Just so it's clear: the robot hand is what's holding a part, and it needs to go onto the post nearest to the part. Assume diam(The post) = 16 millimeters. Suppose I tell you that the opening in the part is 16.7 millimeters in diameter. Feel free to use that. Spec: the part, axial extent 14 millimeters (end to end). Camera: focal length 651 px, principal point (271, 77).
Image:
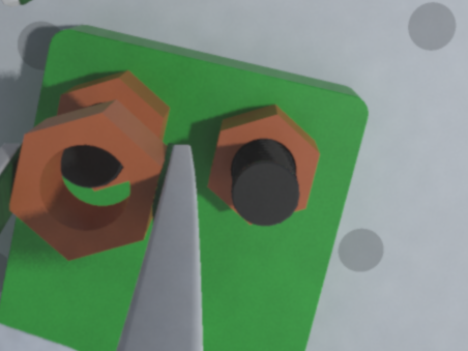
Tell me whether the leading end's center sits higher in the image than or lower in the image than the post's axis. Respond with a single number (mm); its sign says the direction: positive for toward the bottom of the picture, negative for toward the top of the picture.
+0.1
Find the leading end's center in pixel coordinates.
(101, 167)
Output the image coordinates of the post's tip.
(88, 155)
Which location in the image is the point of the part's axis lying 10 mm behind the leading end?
(89, 182)
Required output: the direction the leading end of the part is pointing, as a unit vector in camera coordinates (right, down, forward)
[-0.04, -0.15, 0.99]
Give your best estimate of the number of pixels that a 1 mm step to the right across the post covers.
4.6
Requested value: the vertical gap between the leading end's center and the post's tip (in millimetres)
8.8
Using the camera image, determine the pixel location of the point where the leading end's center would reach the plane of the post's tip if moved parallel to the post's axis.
(110, 155)
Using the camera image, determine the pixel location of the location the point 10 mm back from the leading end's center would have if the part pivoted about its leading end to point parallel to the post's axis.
(89, 182)
